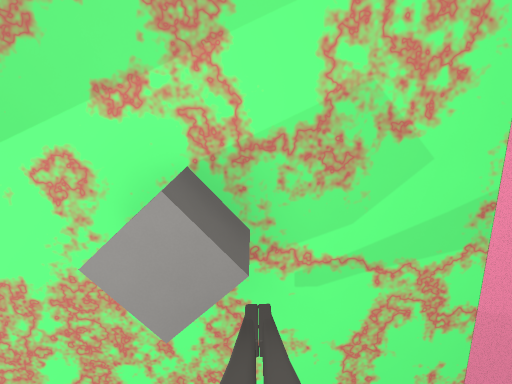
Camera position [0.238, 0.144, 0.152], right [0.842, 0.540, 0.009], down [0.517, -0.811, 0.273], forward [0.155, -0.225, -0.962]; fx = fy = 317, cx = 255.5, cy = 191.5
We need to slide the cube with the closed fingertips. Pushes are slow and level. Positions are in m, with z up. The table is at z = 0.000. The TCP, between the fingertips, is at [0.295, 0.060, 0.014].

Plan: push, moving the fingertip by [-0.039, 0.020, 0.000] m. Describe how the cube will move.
It slides, and turns counterclockwise by about 15° (seen from above).

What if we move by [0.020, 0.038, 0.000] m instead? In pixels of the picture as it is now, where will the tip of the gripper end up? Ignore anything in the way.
[334, 273]

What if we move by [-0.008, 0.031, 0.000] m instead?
[277, 257]

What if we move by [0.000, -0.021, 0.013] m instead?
[235, 359]
